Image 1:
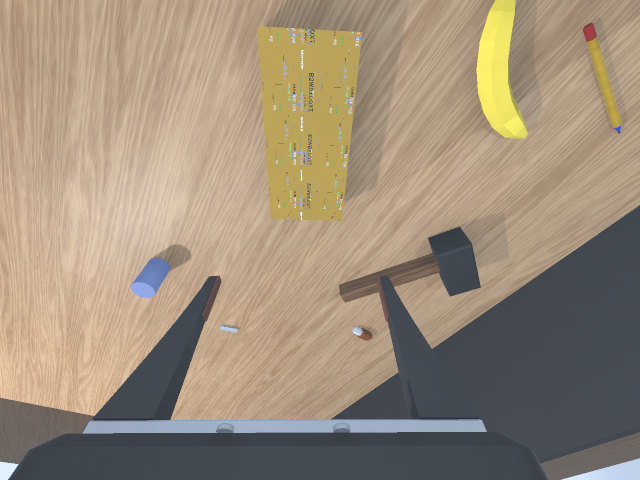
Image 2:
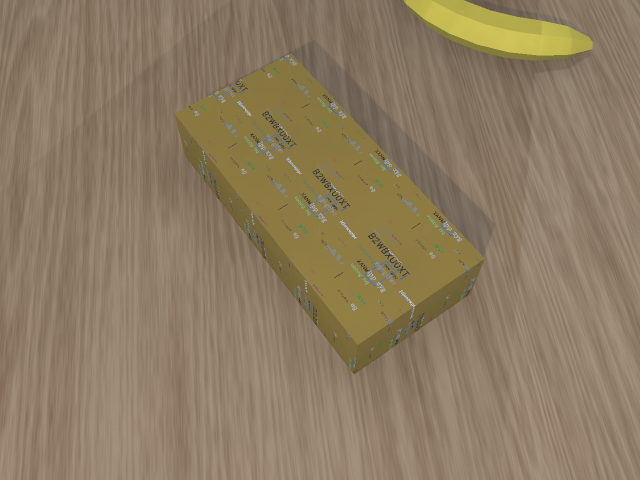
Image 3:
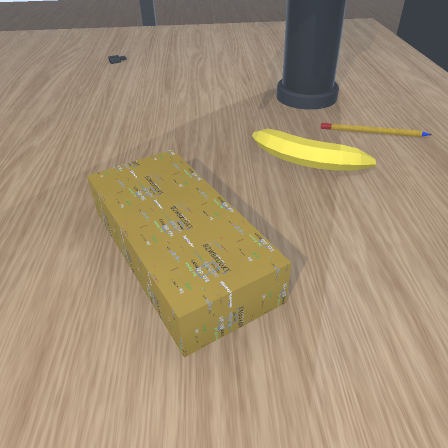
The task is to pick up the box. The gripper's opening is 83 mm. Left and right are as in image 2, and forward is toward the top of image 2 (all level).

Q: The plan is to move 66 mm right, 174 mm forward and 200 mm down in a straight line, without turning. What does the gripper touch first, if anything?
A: Nothing
